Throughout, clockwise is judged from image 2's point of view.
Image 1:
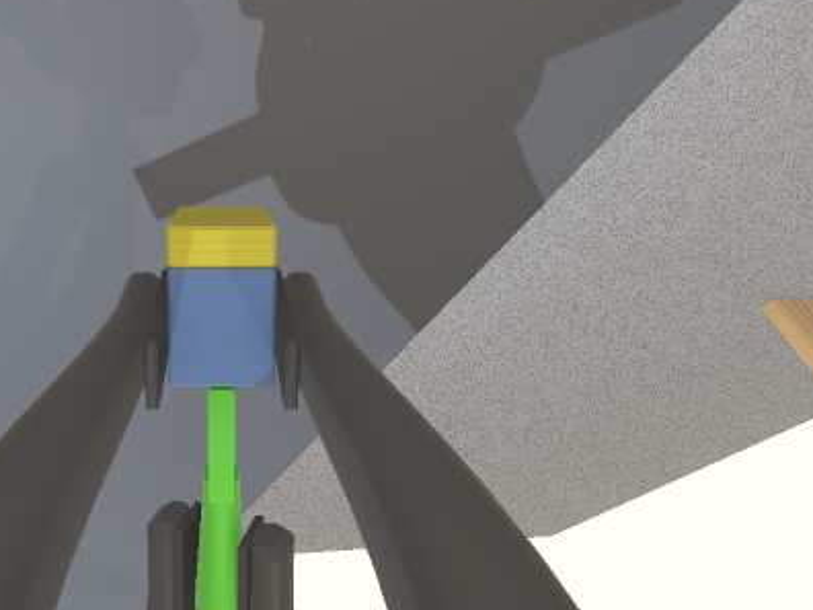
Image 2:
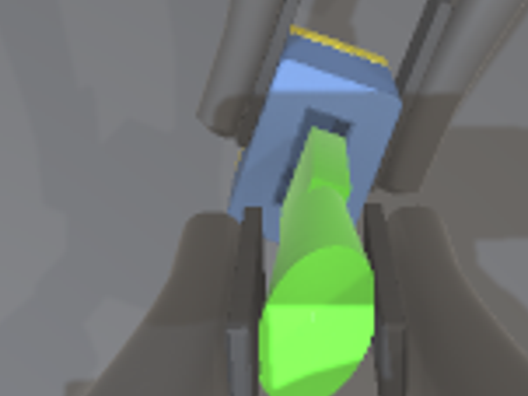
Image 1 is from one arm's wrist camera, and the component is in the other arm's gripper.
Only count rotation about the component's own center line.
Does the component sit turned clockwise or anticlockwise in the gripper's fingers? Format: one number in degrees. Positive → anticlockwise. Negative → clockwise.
-21
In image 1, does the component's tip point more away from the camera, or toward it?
toward
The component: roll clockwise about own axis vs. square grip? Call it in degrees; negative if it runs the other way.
21
